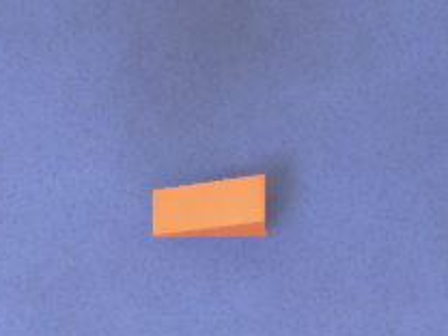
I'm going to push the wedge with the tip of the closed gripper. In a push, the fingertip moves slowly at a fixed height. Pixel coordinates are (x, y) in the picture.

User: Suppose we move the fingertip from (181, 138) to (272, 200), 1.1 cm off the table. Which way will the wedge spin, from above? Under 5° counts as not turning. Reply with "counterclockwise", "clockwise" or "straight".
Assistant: clockwise

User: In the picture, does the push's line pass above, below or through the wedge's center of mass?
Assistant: Above it

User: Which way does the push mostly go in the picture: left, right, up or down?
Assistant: right
